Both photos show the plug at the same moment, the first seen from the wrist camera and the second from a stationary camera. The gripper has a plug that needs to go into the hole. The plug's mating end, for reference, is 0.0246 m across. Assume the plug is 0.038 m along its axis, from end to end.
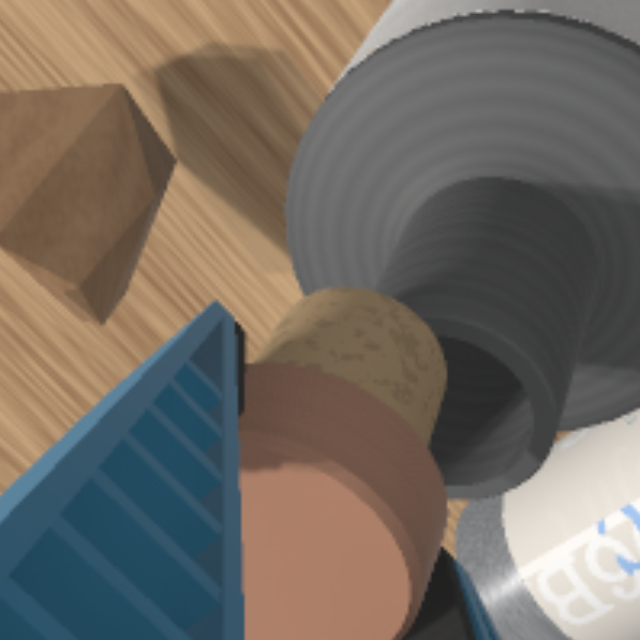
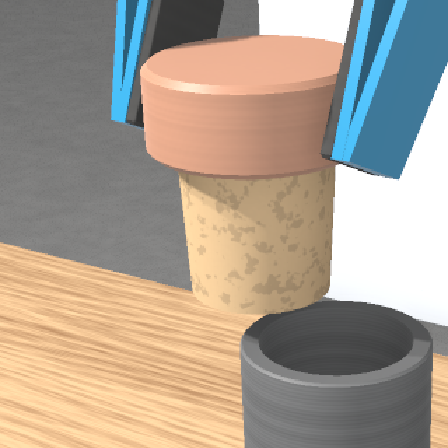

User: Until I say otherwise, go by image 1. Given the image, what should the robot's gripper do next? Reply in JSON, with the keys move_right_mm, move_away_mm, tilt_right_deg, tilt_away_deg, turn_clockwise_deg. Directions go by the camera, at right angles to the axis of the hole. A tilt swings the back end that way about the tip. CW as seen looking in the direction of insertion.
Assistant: {"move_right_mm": 12.3, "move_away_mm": 7.3, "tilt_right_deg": 0, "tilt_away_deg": 0, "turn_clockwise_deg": 0}

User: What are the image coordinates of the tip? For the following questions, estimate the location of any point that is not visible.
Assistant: (358,364)

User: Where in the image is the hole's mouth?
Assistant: (440,413)

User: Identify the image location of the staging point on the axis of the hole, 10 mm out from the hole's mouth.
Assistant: (422,460)

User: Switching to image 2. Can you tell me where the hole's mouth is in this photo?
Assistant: (335,339)

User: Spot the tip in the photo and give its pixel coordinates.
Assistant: (261,285)

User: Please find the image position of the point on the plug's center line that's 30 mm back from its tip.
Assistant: (254,107)

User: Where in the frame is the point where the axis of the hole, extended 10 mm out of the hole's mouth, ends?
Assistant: (335,282)

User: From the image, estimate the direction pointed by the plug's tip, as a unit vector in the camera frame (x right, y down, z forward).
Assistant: [0.03, 0.91, 0.42]

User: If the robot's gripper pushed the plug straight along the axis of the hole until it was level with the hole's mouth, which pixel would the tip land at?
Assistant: (262,320)

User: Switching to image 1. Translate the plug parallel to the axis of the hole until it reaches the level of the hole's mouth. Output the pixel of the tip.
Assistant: (372,337)

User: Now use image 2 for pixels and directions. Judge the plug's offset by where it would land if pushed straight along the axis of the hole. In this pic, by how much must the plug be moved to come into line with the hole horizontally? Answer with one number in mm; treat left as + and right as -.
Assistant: -11.9 mm

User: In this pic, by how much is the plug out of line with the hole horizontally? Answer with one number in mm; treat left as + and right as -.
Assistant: +11.9 mm
